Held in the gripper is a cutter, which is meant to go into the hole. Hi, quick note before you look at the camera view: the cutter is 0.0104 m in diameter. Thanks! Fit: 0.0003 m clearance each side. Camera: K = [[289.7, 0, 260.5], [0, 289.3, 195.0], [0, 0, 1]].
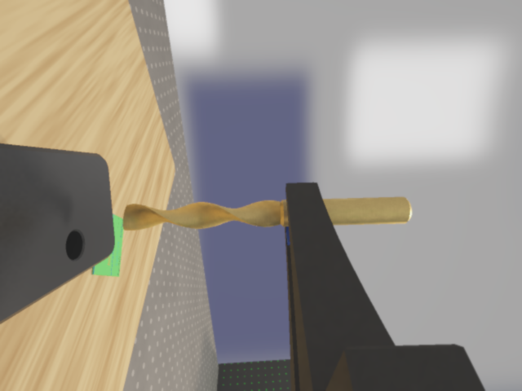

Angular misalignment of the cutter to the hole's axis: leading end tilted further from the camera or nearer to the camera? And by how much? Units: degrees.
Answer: Further, 1.8 degrees
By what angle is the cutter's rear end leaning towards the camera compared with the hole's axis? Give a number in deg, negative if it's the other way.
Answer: 1.8
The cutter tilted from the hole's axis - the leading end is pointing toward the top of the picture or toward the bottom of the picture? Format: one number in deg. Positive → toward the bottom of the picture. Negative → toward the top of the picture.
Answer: -1.3
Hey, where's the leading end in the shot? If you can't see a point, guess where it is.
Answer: (126, 217)
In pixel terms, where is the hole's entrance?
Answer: (75, 245)
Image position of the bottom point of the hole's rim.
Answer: (75, 259)
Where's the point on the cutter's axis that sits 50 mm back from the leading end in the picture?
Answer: (255, 213)
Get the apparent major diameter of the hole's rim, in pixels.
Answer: 29 px
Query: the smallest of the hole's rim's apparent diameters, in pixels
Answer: 17 px
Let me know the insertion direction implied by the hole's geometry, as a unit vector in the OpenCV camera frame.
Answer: [-1.00, 0.05, -0.03]
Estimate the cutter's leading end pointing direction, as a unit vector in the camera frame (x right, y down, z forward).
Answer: [-1.00, 0.03, 0.00]
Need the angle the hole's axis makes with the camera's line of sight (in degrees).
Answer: 59.2 degrees
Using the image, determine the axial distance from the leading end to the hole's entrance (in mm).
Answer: 19 mm
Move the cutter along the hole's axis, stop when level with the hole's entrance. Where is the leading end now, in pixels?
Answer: (77, 219)
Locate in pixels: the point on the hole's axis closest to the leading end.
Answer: (125, 242)
